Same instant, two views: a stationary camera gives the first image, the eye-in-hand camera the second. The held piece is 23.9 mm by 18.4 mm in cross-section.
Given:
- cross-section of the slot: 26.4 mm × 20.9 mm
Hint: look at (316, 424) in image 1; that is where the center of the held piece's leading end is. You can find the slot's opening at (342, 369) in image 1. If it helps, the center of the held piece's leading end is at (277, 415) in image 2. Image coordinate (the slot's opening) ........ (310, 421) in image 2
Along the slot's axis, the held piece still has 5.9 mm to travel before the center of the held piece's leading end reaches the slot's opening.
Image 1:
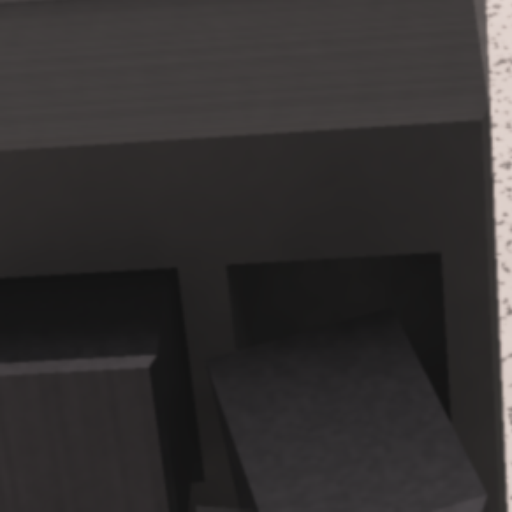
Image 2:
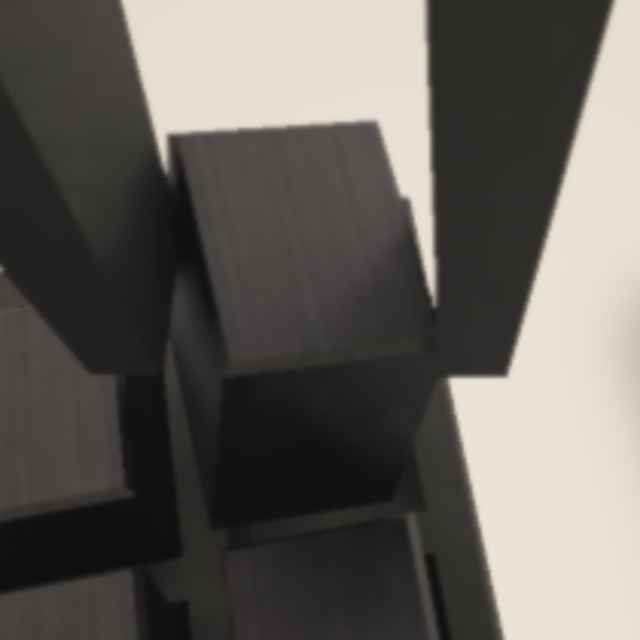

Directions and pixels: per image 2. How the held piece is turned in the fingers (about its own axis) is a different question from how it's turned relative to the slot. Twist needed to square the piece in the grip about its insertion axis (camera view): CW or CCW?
CW
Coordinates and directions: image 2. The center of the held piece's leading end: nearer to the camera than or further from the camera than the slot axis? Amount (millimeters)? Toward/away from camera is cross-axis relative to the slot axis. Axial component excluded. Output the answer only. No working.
1.7 mm nearer
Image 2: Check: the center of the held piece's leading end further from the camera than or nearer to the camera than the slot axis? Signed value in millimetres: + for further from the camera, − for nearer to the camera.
-1.7
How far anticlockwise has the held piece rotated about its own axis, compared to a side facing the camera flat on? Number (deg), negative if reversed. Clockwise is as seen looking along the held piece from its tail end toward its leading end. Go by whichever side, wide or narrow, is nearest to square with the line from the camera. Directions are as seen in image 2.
19.8
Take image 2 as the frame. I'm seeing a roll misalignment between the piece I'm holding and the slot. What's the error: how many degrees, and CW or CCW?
4.9° CCW
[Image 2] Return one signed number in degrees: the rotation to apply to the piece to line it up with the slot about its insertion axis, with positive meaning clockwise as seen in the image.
4.9
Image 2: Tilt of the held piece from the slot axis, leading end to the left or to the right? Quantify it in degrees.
14.3° left
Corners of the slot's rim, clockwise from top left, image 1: (225, 264), (441, 252), (454, 469), (250, 479)
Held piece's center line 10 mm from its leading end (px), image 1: (343, 489)
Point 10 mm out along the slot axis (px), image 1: (343, 431)
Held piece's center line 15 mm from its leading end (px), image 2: (290, 334)
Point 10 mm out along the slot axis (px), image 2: (294, 372)
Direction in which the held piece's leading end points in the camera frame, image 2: [-0.21, 0.41, 0.89]
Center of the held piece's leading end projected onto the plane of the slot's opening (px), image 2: (287, 443)
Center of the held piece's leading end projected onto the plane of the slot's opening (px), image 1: (316, 388)
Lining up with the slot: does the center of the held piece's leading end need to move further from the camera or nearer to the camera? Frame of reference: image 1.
Nearer
